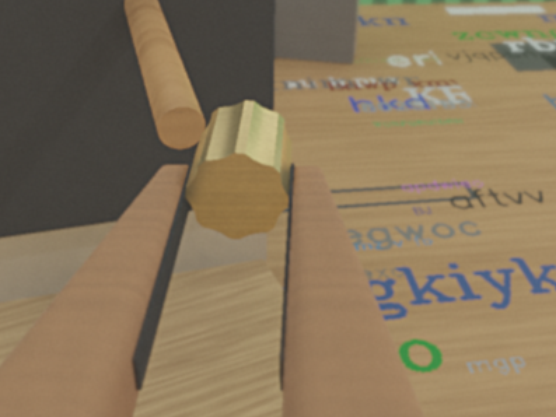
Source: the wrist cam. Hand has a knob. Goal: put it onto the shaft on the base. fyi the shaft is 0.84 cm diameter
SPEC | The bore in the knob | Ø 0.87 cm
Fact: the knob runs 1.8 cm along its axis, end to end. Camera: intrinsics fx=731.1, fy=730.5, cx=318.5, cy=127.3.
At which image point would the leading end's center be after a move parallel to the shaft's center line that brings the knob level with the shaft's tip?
[237, 121]
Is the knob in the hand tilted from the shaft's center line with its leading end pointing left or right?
right
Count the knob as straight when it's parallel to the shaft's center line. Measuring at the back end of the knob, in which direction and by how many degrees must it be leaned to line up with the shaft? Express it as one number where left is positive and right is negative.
-17°
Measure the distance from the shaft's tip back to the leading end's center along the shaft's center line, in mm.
7
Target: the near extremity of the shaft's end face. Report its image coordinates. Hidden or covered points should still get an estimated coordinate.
[173, 108]
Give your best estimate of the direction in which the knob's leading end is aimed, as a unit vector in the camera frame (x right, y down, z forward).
[-0.01, -0.47, 0.88]
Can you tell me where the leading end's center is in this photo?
[246, 140]
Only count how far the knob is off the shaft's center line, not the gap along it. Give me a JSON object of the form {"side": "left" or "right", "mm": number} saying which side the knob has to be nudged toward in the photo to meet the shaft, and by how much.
{"side": "left", "mm": 10}
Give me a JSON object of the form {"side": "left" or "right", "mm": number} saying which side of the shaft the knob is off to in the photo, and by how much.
{"side": "right", "mm": 10}
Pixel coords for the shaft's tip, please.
[181, 128]
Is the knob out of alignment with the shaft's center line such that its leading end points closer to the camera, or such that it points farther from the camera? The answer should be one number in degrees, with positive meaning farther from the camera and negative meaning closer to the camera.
6
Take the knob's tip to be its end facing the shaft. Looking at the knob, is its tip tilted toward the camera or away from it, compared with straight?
away
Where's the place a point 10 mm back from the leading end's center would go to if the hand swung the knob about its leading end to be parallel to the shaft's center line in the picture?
[260, 170]
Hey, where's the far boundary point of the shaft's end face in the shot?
[189, 146]
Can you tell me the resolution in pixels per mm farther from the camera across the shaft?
5.0
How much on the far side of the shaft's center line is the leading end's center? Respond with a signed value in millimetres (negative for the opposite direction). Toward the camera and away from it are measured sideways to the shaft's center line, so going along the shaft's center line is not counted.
3
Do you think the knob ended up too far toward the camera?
No
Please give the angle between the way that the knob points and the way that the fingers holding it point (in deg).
0
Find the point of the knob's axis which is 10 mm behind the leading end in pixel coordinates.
[241, 171]
